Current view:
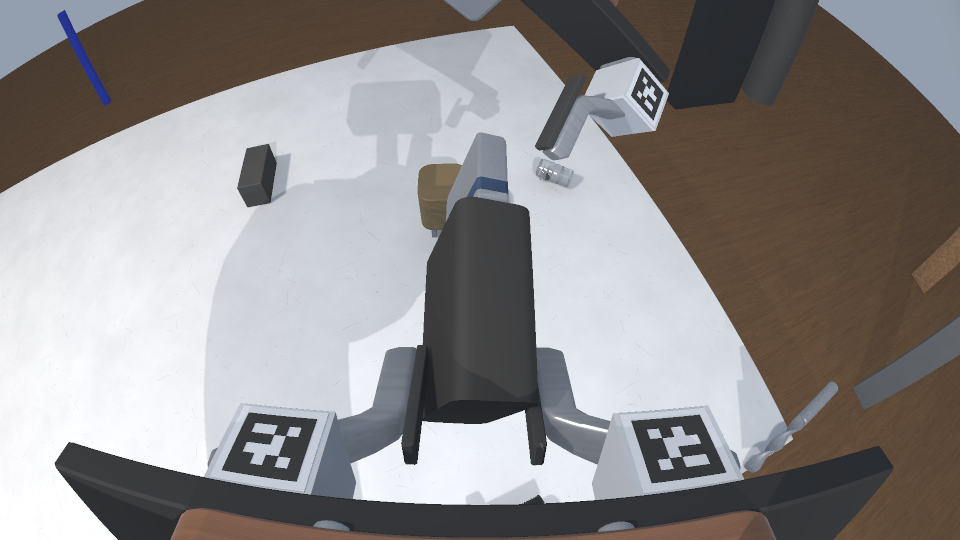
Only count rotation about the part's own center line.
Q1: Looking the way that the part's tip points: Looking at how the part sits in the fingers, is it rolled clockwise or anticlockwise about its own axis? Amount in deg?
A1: clockwise, 17°

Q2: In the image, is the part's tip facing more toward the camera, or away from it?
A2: away
